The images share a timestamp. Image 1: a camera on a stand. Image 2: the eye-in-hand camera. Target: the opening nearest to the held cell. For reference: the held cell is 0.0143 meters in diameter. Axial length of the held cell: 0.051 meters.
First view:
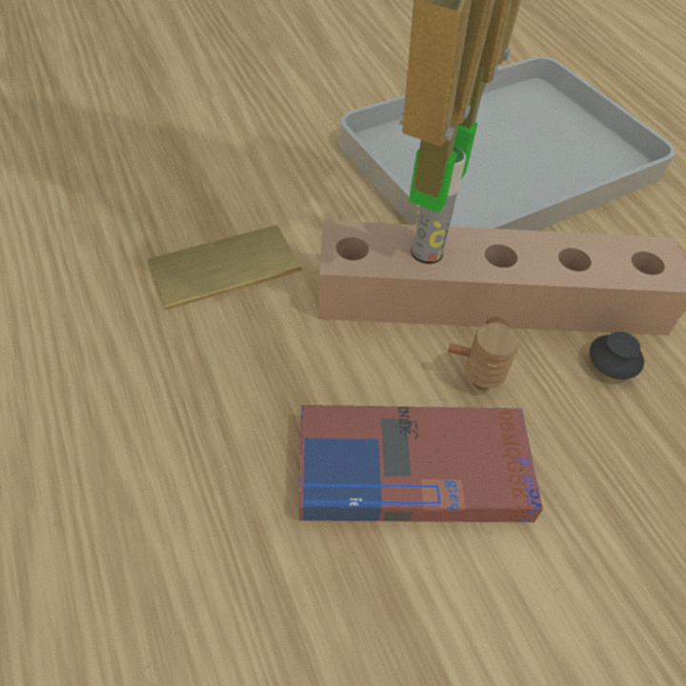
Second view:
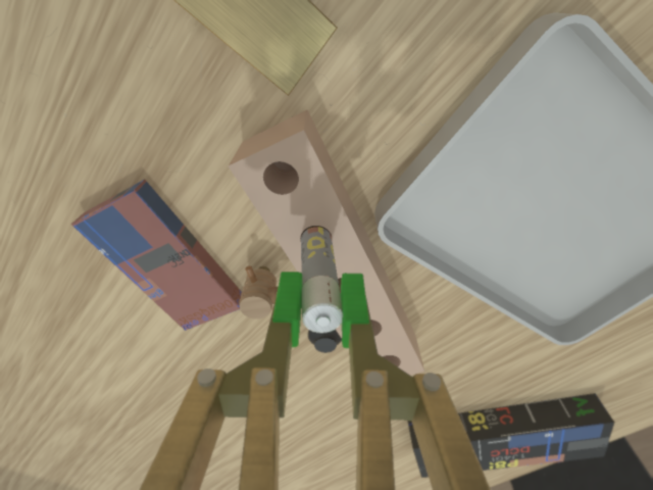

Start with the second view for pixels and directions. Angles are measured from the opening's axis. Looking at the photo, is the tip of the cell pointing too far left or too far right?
It's pointing too far left.
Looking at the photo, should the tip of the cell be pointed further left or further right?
It should be pointed further right.
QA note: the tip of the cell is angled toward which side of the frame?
Left
